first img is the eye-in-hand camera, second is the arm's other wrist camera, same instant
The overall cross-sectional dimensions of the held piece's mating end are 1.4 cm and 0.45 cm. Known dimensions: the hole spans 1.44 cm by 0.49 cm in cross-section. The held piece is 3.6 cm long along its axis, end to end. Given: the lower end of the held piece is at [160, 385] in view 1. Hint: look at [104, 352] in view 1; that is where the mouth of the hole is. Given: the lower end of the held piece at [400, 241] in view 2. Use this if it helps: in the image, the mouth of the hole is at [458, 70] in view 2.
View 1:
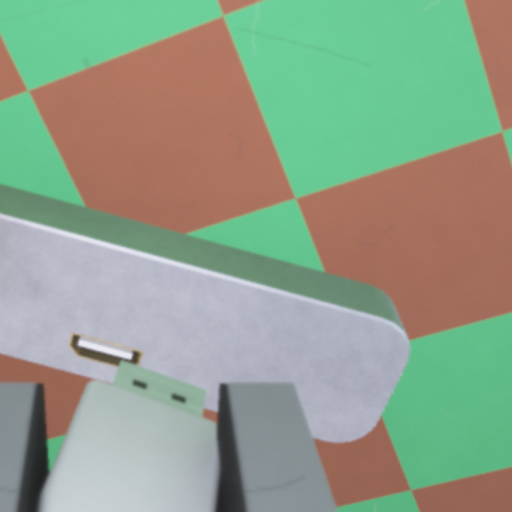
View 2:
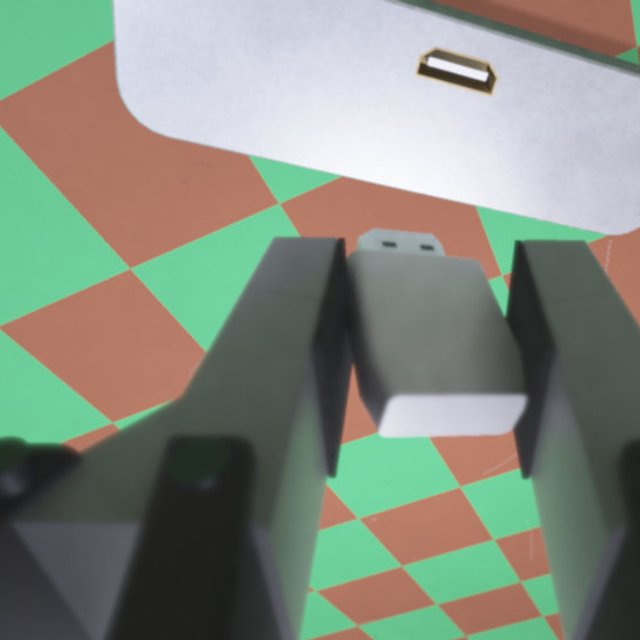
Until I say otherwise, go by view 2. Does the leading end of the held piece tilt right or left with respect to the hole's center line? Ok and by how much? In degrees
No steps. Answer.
6° left

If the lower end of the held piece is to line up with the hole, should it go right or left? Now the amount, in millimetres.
16.6 mm right

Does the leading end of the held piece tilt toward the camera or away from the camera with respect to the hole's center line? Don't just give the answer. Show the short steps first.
If it were straight, the held piece would be seen about 30° from end-on
It's seen about 38° from end-on
Its tail end leans 38 - 30 = 8° away from the camera, so its leading end points toward the camera
Final answer: toward

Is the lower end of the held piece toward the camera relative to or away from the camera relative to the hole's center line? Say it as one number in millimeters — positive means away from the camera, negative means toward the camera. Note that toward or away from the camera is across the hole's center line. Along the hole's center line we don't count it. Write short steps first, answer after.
View 2: leading end at [400, 241], hole at [458, 70]
View 1: leading end at [160, 385], hole at [104, 352]
Let g be the gap along the axis, d the offset away from view 2's camera, and s the offset to the right in view 2
s ≈ -16.6 mm
In view 2 it looks 18.1 mm out along the axis: 0.29 g + 0.93 d + 0.23 s = 18.1
In view 1 it looks 3.4 mm out along the axis: 0.66 g - 0.69 d + 0.29 s = 3.4
Solving: g = 28.0 mm, d = 14.8 mm
Final answer: 14.8

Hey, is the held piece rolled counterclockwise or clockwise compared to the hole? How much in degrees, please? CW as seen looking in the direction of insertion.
2° counterclockwise

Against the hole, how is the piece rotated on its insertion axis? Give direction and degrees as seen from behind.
Anticlockwise 2°
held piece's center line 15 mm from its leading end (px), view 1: [141, 454]
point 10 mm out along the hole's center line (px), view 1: [98, 388]
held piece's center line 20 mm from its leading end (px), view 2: [426, 326]
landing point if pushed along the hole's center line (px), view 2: [392, 169]
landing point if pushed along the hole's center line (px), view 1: [166, 278]
